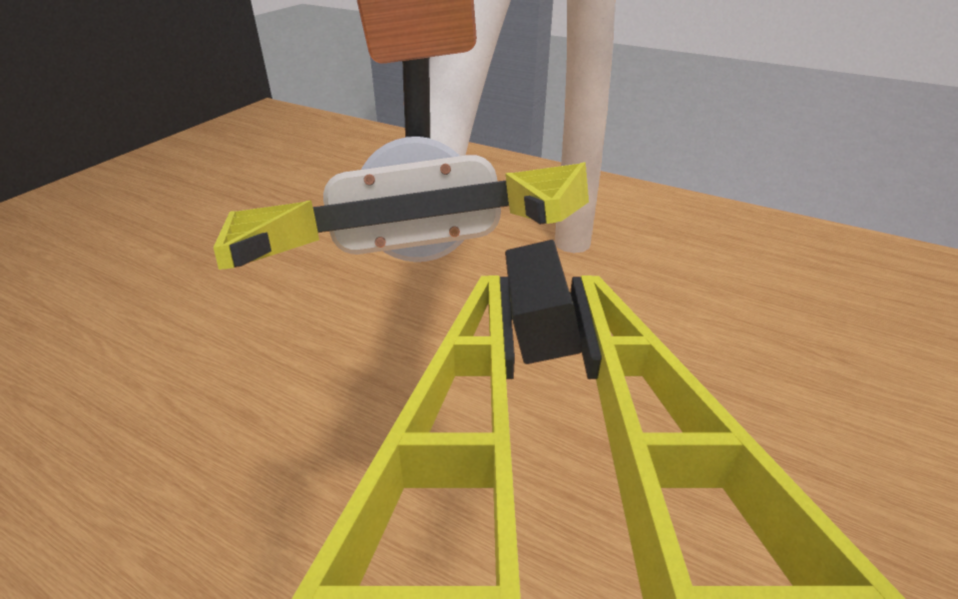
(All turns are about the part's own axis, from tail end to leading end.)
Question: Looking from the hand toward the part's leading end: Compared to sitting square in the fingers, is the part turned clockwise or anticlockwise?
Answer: anticlockwise

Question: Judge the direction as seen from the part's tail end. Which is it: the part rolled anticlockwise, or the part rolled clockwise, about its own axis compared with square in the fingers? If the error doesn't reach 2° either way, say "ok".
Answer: anticlockwise
